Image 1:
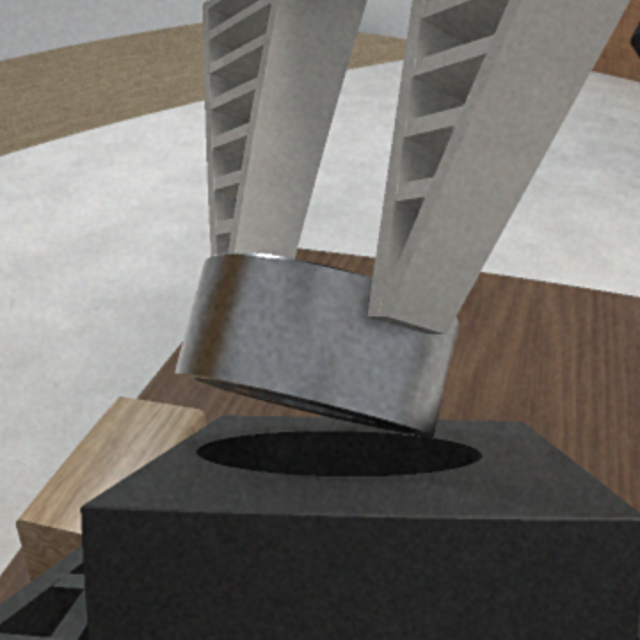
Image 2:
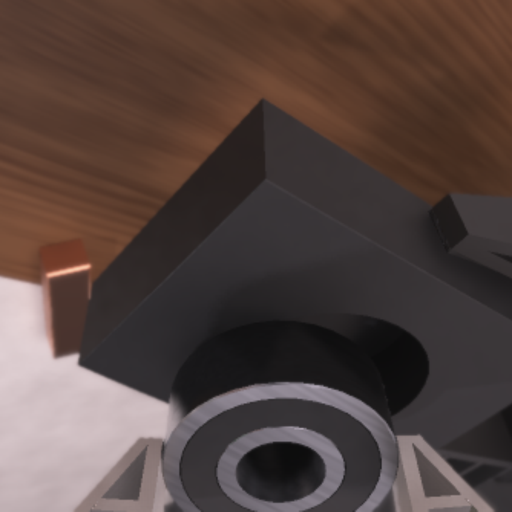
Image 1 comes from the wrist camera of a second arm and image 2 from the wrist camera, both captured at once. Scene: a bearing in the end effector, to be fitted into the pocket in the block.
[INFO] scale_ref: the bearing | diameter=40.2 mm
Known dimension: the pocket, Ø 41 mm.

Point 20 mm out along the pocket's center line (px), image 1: (341, 310)
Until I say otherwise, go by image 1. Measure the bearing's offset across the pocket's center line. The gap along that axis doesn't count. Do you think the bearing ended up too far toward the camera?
No
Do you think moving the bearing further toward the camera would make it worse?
No
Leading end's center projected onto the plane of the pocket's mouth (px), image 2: (276, 383)
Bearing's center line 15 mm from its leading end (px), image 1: (327, 310)
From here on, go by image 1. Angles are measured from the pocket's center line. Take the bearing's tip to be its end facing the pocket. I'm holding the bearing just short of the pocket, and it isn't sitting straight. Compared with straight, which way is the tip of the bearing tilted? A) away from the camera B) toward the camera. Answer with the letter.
B
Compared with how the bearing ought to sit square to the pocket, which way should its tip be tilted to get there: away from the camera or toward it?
Away from the camera
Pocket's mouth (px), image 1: (339, 450)
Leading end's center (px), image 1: (304, 405)
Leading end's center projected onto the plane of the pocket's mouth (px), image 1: (303, 442)
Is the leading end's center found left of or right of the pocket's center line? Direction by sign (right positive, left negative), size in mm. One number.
-5.3
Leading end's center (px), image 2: (277, 407)
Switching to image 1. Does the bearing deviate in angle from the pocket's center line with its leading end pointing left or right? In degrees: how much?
Left, 13°
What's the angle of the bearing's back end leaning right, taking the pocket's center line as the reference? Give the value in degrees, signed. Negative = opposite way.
13
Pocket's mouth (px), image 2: (323, 381)
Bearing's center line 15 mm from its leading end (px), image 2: (280, 463)
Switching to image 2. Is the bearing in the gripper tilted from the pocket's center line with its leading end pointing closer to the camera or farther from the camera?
Farther
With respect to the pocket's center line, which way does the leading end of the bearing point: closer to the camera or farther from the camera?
Farther
